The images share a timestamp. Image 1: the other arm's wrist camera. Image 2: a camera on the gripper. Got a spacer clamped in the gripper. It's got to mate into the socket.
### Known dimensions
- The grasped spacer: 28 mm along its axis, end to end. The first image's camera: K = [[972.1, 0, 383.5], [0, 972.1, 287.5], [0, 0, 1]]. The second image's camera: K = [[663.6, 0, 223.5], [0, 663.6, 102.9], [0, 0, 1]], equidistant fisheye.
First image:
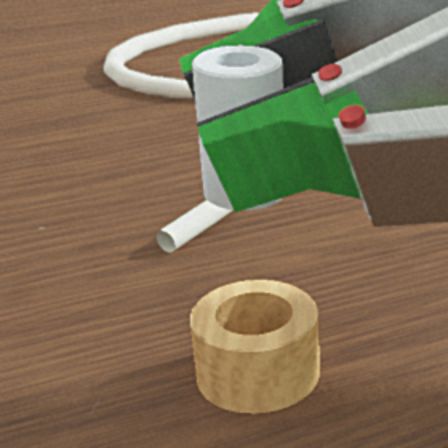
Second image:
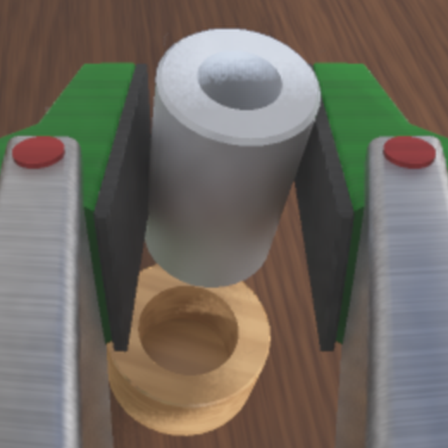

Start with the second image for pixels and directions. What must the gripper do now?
It's lined up and straight, so push it straight in.
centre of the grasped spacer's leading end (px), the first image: (245, 191)
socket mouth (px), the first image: (254, 312)
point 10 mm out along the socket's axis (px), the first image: (251, 274)
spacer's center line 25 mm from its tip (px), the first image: (238, 74)
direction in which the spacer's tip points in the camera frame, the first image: [-0.02, 0.84, 0.54]
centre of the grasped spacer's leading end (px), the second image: (208, 231)
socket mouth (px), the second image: (188, 329)
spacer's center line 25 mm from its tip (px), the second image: (235, 99)
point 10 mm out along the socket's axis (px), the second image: (194, 302)
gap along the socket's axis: 30.3 mm
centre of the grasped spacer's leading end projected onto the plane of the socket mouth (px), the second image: (188, 329)
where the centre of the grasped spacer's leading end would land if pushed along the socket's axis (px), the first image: (254, 313)
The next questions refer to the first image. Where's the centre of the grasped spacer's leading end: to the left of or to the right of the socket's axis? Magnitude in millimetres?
0.0 mm
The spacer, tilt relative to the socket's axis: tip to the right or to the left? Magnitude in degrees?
0°
